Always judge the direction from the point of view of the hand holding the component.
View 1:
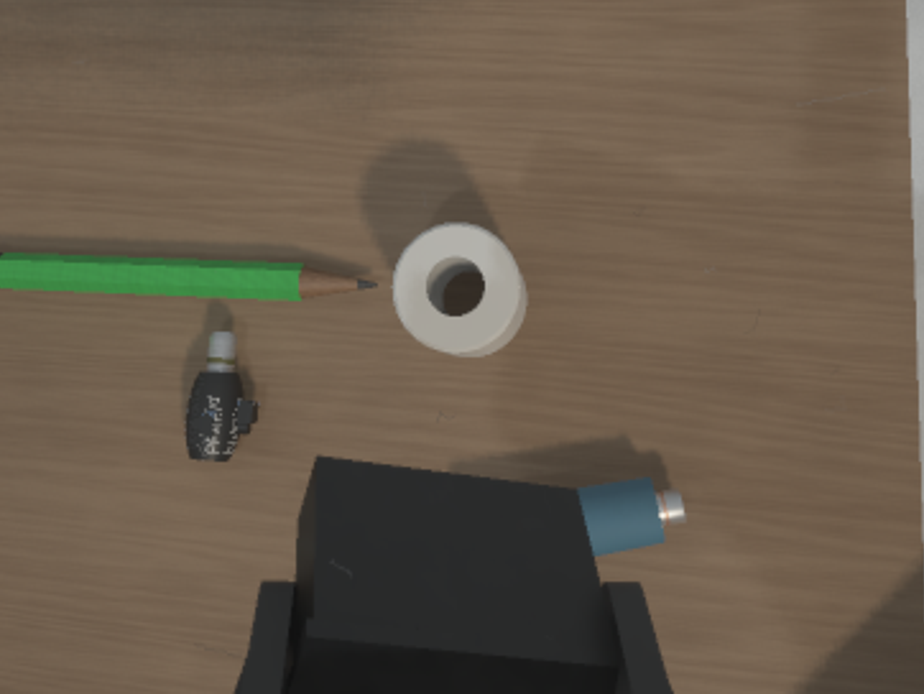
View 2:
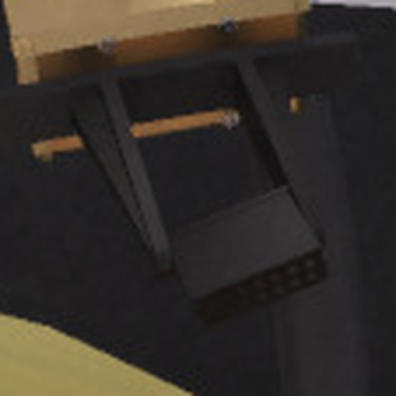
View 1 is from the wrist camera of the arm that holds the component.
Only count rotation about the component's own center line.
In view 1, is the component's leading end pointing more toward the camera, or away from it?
away
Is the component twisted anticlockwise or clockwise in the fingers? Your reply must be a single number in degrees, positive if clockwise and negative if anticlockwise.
13
